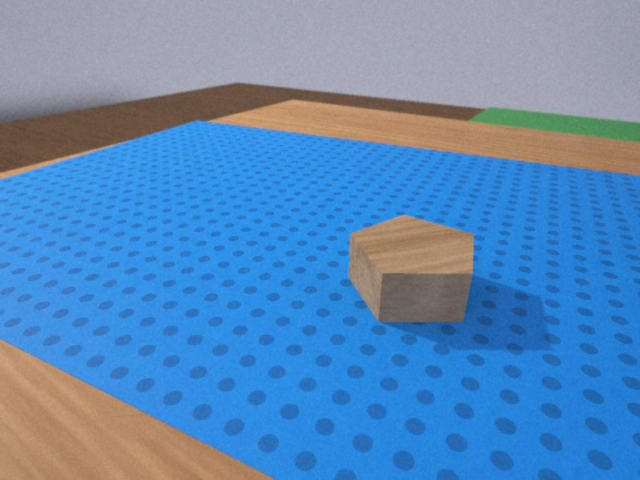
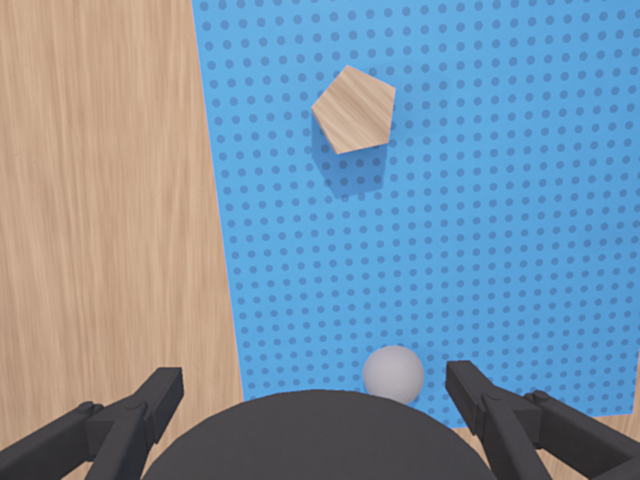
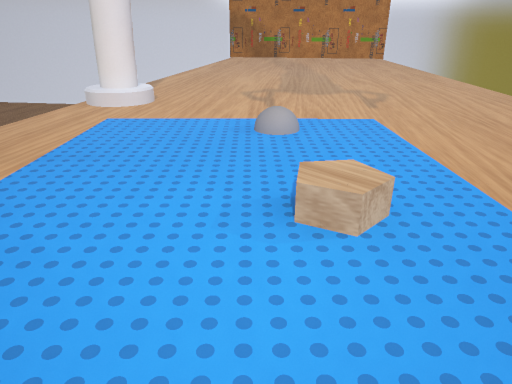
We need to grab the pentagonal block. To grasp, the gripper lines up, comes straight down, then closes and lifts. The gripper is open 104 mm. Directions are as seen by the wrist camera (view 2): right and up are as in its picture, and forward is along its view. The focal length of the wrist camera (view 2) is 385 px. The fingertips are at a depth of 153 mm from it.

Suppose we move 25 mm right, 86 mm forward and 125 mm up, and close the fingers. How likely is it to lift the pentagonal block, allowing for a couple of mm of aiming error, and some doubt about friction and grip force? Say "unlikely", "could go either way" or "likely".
likely

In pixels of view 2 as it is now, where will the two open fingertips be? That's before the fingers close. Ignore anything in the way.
(273, 128) and (440, 126)

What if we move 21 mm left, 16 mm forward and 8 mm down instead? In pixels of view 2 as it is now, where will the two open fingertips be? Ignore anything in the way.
(147, 384) and (384, 378)

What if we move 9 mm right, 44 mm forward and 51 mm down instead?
(231, 450) and (435, 444)

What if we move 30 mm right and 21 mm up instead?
(260, 327) and (521, 321)

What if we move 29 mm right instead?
(256, 380) and (517, 374)

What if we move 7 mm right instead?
(200, 380) and (461, 374)

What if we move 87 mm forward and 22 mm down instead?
(233, 365) and (400, 361)

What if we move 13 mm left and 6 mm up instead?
(150, 366) and (412, 360)
